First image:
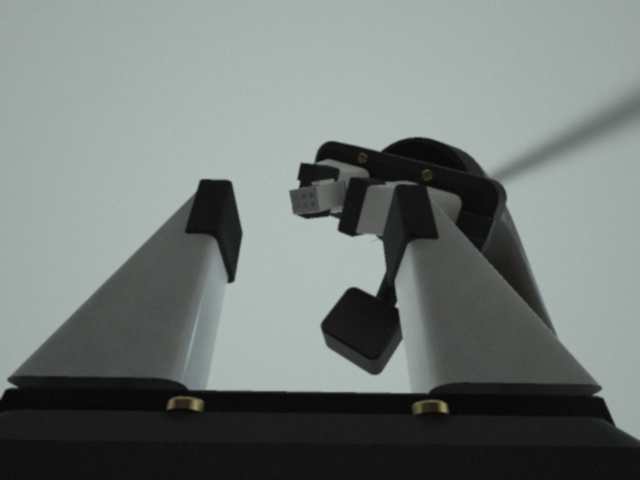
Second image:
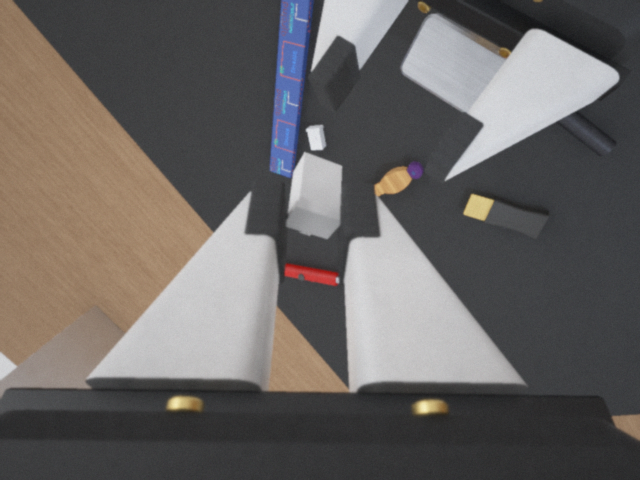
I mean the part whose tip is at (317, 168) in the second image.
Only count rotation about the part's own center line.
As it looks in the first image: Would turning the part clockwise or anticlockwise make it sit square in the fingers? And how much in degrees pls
23° clockwise
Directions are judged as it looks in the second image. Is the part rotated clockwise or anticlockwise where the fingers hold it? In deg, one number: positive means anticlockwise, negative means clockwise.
-23
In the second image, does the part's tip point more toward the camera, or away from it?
Away
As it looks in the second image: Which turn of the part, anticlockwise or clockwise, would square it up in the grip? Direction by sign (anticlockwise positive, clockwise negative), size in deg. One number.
23
